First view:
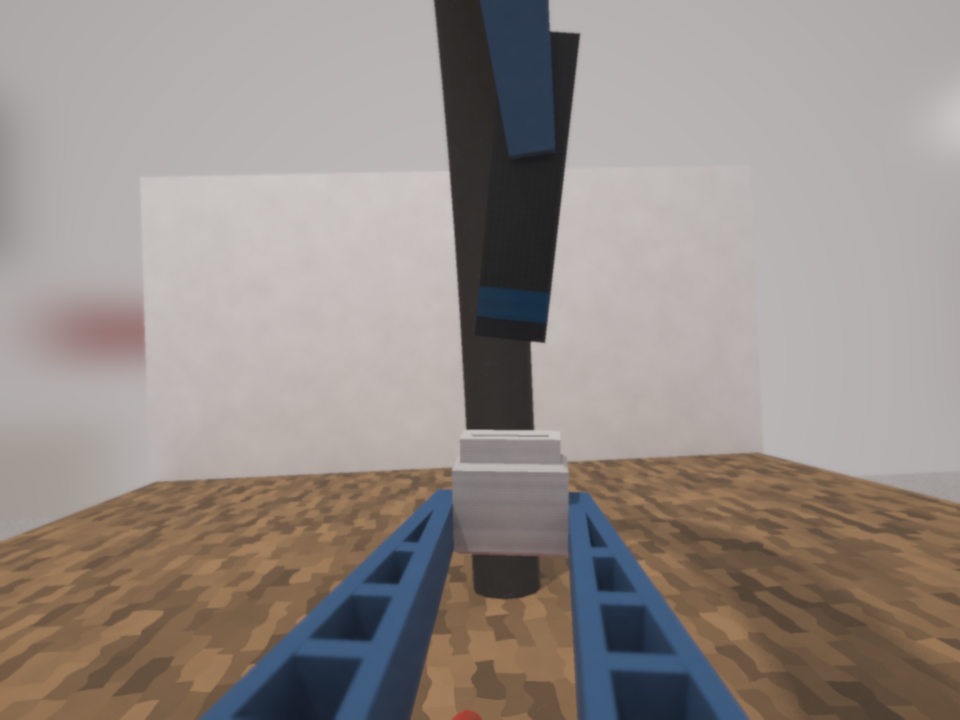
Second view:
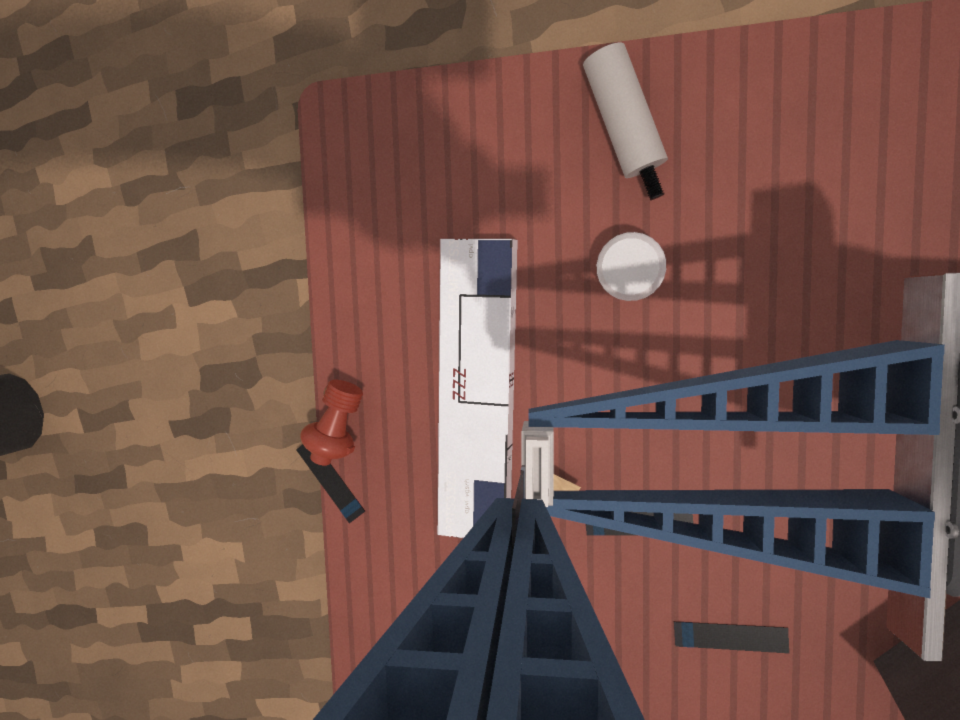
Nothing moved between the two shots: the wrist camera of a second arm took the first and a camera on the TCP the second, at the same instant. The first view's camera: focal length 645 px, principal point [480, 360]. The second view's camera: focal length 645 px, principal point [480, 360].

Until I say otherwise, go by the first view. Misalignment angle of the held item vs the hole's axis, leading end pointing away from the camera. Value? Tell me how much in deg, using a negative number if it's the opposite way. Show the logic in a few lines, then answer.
If it were straight, the held item would be seen about 83° from end-on
It's seen about 82° from end-on
Its tail end leans 83 - 82 = 1° towards the camera, so its leading end points away from the camera
=> 1

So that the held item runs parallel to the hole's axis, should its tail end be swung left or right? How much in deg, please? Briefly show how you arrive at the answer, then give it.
Leading end at [510, 339]
30 mm back along its center line: [525, 185]
If it were straight, that would be at [508, 185]
The difference has a component of 17.7 px right
At about 5.18 px/mm, that's 17.7 / 5.18 = 3.4 mm
Its tail end leans asin(3.4 / 30) = 7° that way, so its leading end points left
=> Left, 7°

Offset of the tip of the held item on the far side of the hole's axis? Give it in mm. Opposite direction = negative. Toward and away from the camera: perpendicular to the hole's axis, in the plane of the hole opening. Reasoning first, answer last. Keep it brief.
The first view: leading end at [510, 339], hole at [510, 434]
The second view: leading end at [523, 492], hole at [537, 473]
Let g be the gap along the axis, d the offset away from the first view's camera, and s the offset to the right in the first view
s ≈ 0.1 mm
In the first view it looks 19.1 mm out along the axis: 0.96 g + 0.27 d = 19.1
In the second view it looks -3.1 mm across the axis (right is positive): -0.99 d - 0.14 s = -3.1
Solving: g = 19.0 mm, d = 3.1 mm
=> 3.1

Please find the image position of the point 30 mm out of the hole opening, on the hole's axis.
[508, 284]

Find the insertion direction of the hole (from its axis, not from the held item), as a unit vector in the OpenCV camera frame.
[0.02, 0.99, 0.16]

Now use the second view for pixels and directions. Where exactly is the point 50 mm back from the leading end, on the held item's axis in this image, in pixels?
[515, 538]

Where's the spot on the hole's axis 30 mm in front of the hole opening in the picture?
[534, 504]

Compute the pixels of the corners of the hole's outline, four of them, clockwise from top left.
[533, 447], [541, 447], [540, 499], [533, 499]

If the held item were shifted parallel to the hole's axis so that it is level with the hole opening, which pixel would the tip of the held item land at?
[526, 473]

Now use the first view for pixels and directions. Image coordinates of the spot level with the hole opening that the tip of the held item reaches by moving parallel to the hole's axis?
[511, 430]

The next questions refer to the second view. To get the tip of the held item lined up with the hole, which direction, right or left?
Right

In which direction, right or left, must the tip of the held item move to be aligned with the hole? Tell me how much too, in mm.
Right, 3.1 mm
